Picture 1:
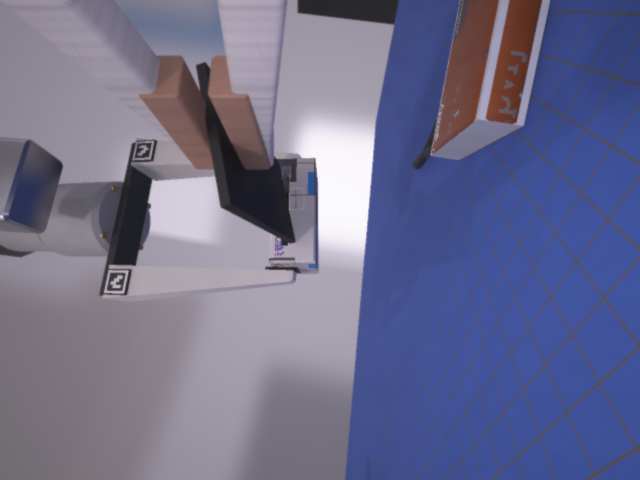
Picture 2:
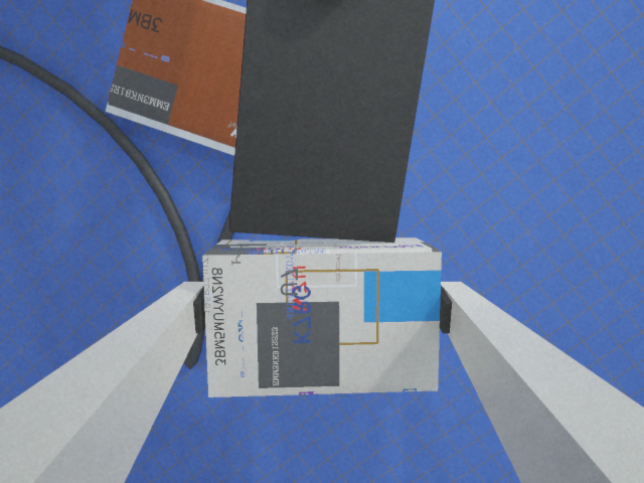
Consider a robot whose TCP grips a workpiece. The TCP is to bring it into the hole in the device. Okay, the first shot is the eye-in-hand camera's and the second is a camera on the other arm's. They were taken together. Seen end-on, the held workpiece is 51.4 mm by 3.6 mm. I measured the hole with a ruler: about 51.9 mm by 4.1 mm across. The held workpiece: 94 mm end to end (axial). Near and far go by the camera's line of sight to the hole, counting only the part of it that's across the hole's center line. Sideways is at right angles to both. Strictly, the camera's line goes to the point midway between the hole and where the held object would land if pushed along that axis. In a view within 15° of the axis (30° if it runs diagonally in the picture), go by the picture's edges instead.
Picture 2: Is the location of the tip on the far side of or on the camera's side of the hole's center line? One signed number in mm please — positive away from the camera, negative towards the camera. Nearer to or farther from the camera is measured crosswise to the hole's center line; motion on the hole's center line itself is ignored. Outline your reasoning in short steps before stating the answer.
Picture 2: tip at (314, 236), hole at (315, 245)
Picture 1: tip at (284, 202), hole at (285, 204)
Let g be the gap along the axis, d the offset away from picture 2's camera, and s the offset to the right in picture 2
s ≈ -0.2 mm
In picture 2 it looks 2.9 mm out along the axis: 0.99 g + 0.14 d = 2.9
In picture 1 it looks -0.1 mm across the axis (right is positive): 0.92 d - 0.4 s = -0.1
Solving: g = 3.0 mm, d = -0.2 mm
Final answer: -0.2
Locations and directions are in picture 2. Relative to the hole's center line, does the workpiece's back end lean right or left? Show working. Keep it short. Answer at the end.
Tip at (314, 236)
50 mm back along its center line: (336, 63)
If it were straight, that would be at (313, 65)
The difference has a component of 22.6 px right
At about 3.51 px/mm, that's 22.6 / 3.51 = 6.4 mm
Its back end leans asin(6.4 / 50) = 7° that way, so its tip points left
Final answer: Right
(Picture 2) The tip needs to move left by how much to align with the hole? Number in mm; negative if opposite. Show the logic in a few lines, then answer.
Tip at (314, 236), hole at (315, 245)
Gap along the axis ≈ 2.9 mm
Pushed straight in, it lands at (314, 246)
Its miss has a component of 0.6 px left
Scale that way ≈ 3.28 px/mm
Offset = 0.6 / 3.28 = 0.2 mm
Final answer: -0.2
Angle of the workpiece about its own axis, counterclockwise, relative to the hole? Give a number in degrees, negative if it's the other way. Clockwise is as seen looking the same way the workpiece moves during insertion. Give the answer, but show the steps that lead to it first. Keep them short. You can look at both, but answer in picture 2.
Across its tip, its midline runs from (229, 230) to (392, 241)
Matched to the hole, that would run from (229, 226) to (397, 245)
So it's rolled about 12° counterclockwise
Final answer: +12
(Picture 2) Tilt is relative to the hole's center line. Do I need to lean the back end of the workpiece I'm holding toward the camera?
No.
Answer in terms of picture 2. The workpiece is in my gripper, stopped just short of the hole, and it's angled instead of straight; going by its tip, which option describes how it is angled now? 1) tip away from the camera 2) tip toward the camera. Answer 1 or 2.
1
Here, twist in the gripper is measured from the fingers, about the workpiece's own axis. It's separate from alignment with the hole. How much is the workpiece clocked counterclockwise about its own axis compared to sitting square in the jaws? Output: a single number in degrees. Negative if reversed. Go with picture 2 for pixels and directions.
+13
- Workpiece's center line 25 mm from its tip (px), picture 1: (272, 190)
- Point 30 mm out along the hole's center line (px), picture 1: (277, 183)
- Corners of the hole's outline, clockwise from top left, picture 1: (283, 166), (289, 166), (287, 245), (280, 245)
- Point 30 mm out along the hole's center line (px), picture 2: (314, 145)
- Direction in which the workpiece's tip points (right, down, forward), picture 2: [-0.12, 0.97, 0.23]
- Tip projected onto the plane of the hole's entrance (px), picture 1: (285, 204)
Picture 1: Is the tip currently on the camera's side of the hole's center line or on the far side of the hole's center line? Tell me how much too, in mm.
0.2 mm to the far side
